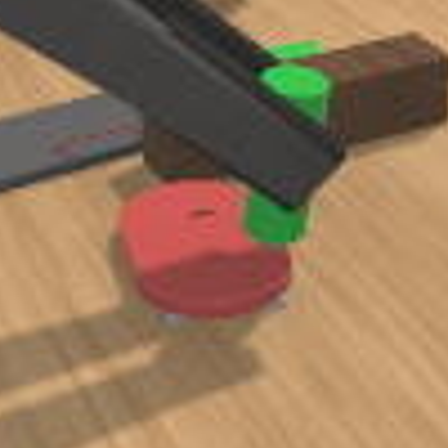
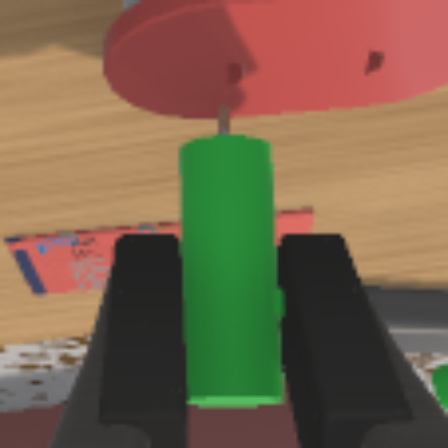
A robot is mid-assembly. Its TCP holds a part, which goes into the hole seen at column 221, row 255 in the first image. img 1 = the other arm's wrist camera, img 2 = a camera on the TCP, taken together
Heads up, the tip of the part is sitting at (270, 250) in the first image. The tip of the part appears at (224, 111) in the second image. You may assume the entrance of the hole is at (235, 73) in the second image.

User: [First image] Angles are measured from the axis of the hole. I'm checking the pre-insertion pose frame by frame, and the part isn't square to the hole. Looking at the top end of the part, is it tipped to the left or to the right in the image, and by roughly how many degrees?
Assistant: To the right, about 8°

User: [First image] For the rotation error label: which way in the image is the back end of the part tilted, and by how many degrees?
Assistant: Right, 8°

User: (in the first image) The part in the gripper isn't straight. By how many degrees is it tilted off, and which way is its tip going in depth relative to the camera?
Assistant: 3°, tip away from the camera

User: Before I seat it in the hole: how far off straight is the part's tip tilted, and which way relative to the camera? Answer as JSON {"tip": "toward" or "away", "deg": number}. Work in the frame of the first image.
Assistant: {"tip": "away", "deg": 3}

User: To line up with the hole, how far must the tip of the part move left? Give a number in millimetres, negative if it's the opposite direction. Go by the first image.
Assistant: +9.0

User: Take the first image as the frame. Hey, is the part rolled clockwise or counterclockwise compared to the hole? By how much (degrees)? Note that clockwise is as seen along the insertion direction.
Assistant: Unclear from this view: somewhere between 11° clockwise and 27° counterclockwise. A closer look or another angle would help.
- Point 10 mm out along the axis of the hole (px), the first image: (219, 208)
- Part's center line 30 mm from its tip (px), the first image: (292, 104)
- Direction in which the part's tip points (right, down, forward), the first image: [-0.09, 0.81, 0.58]
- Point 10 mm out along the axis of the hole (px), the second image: (245, 150)
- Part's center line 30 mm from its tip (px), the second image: (231, 359)
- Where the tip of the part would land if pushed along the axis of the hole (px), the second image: (223, 107)
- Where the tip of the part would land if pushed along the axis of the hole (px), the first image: (270, 252)

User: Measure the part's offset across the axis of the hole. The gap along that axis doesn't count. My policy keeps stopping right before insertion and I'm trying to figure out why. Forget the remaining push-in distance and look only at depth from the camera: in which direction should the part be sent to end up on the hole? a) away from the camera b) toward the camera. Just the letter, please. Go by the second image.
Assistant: b

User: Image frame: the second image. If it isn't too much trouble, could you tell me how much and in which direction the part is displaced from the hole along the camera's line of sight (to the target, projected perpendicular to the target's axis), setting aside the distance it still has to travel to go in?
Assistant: 8.8 mm away from the camera

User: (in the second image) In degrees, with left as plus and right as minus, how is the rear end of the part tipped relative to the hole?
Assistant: +5°
